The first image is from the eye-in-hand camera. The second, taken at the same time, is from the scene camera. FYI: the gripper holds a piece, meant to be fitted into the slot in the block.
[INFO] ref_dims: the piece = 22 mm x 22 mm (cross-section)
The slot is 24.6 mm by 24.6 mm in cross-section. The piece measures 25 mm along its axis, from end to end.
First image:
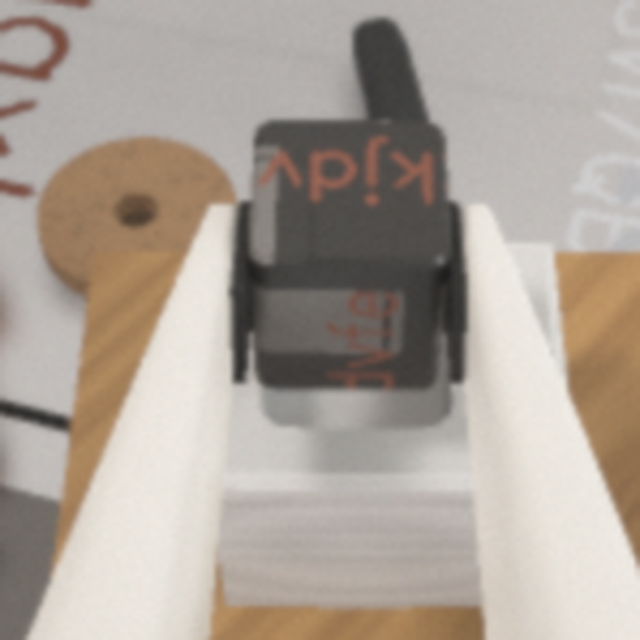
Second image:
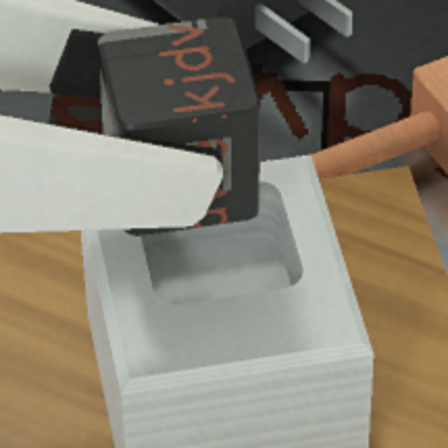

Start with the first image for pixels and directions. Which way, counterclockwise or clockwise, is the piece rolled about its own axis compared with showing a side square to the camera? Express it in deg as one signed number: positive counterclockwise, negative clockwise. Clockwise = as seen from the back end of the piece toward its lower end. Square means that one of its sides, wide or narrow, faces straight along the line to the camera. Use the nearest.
0.9
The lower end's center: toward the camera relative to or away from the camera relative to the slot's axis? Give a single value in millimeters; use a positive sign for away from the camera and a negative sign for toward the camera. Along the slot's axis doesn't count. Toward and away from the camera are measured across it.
-6
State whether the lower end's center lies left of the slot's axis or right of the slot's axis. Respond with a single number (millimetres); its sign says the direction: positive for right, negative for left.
-1
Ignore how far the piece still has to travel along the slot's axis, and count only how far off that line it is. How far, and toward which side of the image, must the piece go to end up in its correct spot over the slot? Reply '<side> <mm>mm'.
right 1mm
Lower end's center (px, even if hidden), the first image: [347, 320]
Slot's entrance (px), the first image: [356, 350]
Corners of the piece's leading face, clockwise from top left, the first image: [265, 254], [429, 256], [434, 389], [258, 388]
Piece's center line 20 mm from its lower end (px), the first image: [349, 213]
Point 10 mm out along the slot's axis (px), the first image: [356, 304]
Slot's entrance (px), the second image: [218, 241]
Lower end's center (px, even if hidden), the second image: [180, 181]
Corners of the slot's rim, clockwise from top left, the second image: [131, 199], [276, 178], [307, 284], [157, 307]
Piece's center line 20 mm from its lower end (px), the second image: [179, 91]
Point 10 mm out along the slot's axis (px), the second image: [217, 199]
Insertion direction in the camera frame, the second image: [-0.01, 0.69, 0.73]
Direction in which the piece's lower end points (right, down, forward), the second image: [-0.03, 0.68, 0.73]
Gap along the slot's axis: 14 mm
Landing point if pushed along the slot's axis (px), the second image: [182, 241]
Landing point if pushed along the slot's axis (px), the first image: [347, 385]
